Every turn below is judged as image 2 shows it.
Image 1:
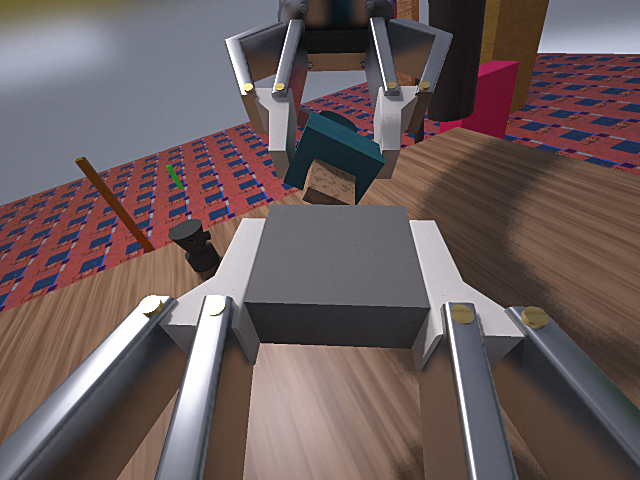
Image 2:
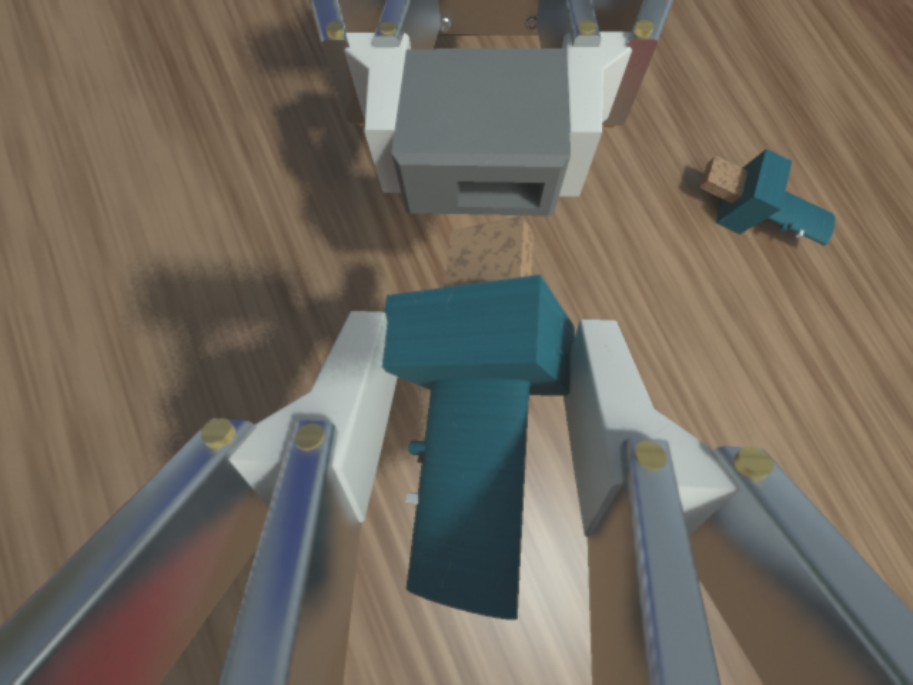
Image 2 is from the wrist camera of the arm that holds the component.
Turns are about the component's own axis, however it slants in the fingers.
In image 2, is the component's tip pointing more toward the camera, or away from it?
away
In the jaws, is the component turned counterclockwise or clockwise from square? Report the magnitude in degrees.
26° counterclockwise
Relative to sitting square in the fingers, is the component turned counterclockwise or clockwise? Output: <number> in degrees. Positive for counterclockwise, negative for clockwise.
26
